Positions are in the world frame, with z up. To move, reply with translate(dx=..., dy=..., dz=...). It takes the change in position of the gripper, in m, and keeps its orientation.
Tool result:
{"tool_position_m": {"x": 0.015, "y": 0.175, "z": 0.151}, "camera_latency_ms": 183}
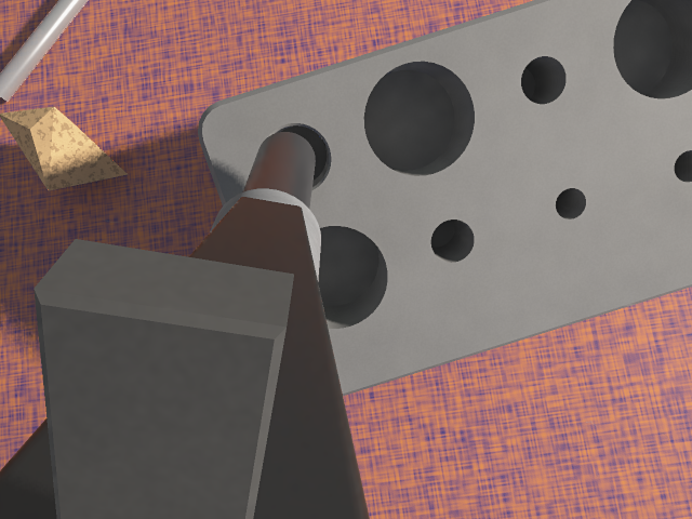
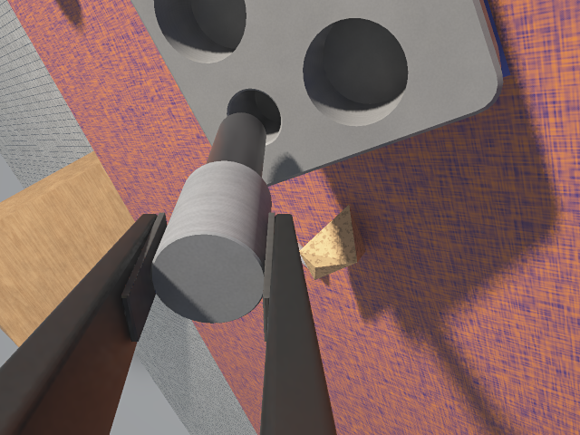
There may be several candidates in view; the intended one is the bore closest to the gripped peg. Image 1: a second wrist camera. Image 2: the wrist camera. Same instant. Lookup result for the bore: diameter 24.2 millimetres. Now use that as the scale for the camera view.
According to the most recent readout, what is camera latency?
183 ms
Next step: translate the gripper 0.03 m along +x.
translate(dx=0.030, dy=0.000, dz=0.000)
